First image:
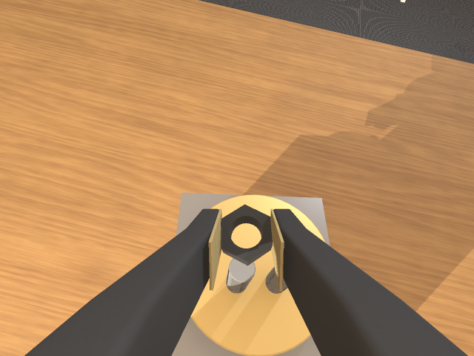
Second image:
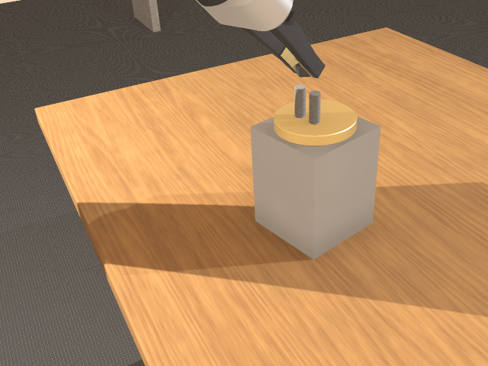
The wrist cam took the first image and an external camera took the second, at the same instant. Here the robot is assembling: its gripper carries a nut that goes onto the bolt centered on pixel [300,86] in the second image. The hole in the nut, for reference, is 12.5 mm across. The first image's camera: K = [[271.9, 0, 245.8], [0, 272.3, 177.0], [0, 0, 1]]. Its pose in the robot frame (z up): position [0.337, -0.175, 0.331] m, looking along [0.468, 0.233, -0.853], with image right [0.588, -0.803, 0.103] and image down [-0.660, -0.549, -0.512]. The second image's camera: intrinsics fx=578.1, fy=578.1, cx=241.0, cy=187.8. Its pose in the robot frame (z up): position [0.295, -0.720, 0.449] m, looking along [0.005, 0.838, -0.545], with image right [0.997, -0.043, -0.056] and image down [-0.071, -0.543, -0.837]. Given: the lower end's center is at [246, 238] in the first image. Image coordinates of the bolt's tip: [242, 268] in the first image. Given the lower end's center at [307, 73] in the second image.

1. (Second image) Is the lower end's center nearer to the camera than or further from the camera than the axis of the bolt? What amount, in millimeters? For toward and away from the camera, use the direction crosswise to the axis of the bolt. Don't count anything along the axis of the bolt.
Further, 6.2 mm

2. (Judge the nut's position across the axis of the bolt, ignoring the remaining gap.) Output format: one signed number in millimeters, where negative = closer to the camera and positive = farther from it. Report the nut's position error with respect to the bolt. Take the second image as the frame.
6.2

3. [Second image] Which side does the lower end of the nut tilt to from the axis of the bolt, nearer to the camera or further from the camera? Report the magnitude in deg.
Nearer, 1°

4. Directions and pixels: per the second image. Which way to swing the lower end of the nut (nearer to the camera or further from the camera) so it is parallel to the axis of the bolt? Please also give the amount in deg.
Further, 1°

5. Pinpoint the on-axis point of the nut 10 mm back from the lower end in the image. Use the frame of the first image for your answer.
[246, 231]

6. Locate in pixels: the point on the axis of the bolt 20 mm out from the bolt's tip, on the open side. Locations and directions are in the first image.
[247, 255]

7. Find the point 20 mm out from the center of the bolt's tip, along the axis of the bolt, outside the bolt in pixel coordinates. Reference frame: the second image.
[300, 68]

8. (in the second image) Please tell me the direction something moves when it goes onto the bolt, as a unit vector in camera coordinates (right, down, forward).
[0.06, 0.84, 0.55]

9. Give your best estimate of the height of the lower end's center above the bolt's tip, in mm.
12.0 mm

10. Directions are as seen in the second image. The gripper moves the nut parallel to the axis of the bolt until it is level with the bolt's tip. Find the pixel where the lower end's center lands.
[307, 84]

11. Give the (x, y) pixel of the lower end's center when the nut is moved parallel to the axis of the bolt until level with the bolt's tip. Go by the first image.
[243, 246]

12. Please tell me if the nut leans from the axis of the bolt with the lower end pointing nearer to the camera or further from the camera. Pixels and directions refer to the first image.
Further

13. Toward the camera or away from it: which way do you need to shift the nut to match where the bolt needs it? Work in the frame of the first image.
Toward

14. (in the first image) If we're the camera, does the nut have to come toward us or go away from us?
toward us
